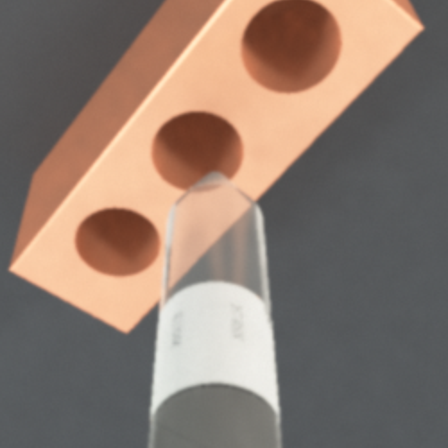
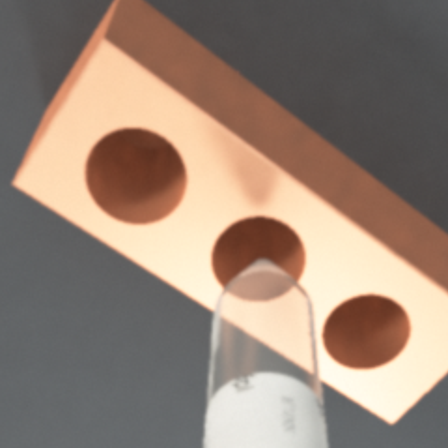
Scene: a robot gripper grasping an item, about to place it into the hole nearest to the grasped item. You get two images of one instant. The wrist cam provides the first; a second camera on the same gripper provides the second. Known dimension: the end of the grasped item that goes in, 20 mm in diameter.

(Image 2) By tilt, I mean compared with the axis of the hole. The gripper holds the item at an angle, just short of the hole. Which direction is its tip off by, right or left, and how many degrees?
Right, 2 degrees
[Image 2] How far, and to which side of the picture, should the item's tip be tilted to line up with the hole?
2° to the left
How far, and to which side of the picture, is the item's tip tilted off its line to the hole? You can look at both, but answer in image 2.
2° to the right
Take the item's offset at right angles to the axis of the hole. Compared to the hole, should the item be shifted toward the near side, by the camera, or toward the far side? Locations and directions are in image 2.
Toward the far side, 3.8 mm.
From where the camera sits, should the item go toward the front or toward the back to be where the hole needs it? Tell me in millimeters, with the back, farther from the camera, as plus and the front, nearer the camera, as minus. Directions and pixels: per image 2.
+3.8 mm
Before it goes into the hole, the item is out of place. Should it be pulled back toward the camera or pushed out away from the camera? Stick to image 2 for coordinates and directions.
Pushed out
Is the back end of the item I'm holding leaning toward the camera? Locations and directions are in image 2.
No.
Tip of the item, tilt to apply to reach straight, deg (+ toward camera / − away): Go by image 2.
-2°
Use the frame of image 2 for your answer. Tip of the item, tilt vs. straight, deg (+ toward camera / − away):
2°
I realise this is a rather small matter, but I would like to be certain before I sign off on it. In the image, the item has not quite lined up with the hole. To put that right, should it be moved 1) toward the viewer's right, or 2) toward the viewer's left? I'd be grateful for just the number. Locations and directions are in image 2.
2
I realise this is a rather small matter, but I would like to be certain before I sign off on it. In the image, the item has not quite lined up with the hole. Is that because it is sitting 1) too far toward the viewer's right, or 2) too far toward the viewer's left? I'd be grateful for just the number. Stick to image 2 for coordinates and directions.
1
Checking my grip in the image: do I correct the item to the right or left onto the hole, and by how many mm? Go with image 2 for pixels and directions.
Left, 0.9 mm
